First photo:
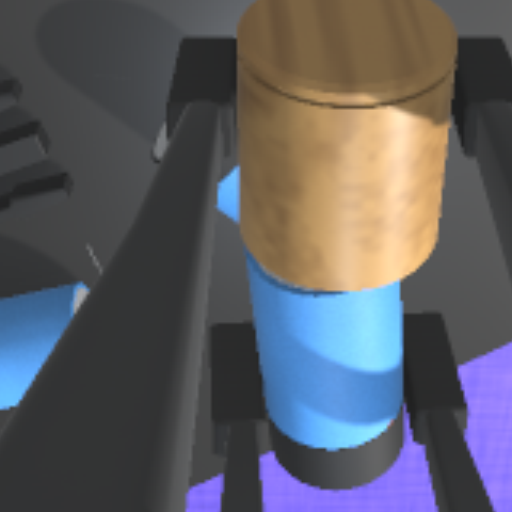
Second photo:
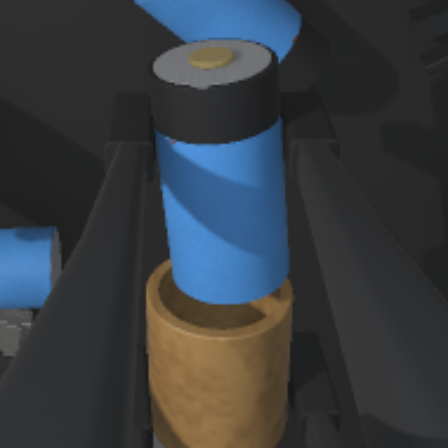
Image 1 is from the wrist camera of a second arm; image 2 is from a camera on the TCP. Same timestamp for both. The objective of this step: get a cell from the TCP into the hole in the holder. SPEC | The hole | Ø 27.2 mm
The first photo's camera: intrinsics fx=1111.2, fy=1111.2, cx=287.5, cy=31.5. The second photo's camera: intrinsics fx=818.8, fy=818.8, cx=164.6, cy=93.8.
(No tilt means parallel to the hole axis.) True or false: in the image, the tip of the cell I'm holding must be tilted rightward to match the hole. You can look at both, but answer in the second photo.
False
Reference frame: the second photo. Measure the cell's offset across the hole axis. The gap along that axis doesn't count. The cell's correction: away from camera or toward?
Toward the camera.
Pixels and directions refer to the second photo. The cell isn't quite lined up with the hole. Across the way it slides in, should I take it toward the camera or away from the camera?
toward
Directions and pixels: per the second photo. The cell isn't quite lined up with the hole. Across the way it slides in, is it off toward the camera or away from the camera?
away
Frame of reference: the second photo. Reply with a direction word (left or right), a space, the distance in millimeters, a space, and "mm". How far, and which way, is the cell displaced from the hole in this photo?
right 2.5 mm
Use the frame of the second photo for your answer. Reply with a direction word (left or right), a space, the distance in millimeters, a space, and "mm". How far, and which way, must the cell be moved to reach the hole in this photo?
left 2.5 mm
